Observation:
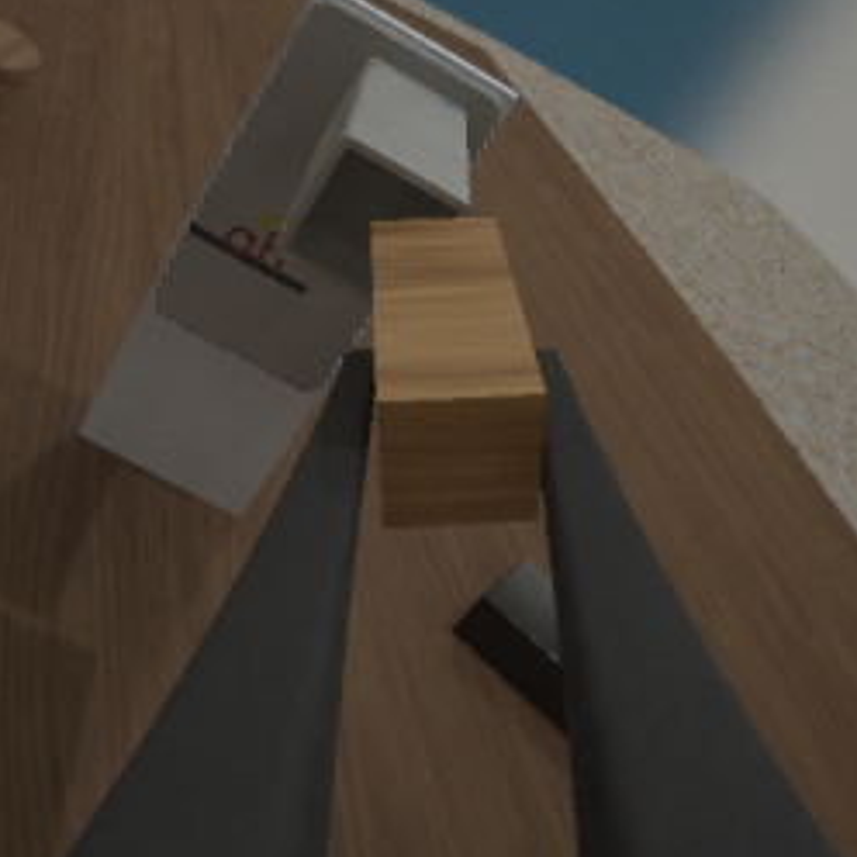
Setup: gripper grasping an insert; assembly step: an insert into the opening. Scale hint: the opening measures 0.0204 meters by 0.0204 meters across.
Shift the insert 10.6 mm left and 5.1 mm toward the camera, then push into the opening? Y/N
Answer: No. Swing the insert's tail end 5° left, pivoting on its tip. Roll it 32° clockwise, as seen from its tail end. Then make that move, and slide it straight in.
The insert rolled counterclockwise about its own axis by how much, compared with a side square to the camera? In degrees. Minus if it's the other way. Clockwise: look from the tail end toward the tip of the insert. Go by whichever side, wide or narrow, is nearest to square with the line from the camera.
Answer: -7
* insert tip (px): (433, 274)
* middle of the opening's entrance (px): (371, 230)
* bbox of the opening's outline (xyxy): [285, 146, 459, 309]
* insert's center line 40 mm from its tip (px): (455, 423)
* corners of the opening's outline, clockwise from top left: (347, 146), (459, 211), (393, 309), (285, 249)
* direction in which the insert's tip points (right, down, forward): [-0.08, -0.45, 0.89]
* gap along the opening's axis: 2.7 mm
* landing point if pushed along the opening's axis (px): (433, 267)
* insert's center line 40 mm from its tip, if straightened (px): (428, 412)
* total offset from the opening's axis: 11.8 mm
